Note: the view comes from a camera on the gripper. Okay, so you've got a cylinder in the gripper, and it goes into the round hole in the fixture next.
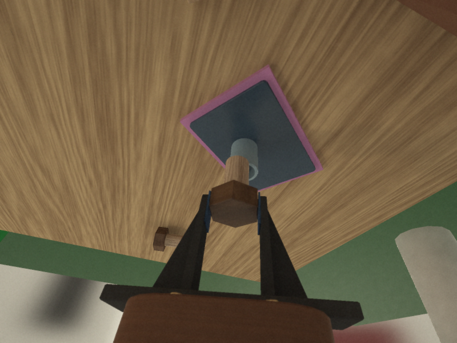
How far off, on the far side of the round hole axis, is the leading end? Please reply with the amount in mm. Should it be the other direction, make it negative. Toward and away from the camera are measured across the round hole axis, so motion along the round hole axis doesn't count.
-9.9

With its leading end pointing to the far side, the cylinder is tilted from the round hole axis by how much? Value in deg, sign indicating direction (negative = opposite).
0.0

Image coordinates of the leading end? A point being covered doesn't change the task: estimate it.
(237, 162)

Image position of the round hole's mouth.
(243, 172)

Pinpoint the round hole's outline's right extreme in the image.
(254, 172)

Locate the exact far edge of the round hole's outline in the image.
(242, 179)

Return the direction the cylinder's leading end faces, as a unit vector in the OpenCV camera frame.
[0.08, -0.73, 0.68]

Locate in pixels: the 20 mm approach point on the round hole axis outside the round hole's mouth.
(242, 193)

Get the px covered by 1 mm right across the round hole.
1.3

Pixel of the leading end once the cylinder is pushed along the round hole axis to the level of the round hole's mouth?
(237, 162)
